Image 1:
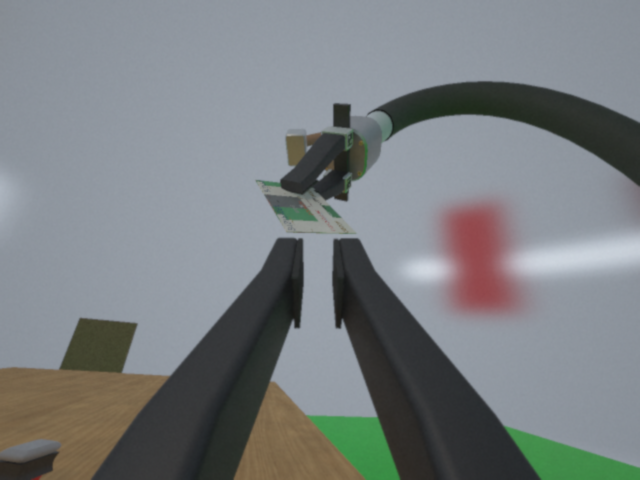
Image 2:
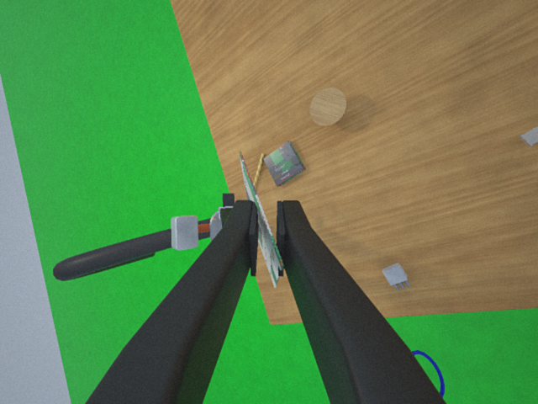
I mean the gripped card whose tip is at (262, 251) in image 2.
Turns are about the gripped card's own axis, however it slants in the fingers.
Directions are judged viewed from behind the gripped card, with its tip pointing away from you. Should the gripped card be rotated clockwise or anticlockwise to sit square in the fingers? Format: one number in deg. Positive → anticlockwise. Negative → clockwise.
-20
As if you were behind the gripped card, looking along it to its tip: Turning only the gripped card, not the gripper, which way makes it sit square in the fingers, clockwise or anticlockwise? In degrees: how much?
20° clockwise
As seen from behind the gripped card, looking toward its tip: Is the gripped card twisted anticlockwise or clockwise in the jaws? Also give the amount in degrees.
20° anticlockwise
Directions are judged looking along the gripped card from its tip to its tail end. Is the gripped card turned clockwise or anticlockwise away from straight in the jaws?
clockwise
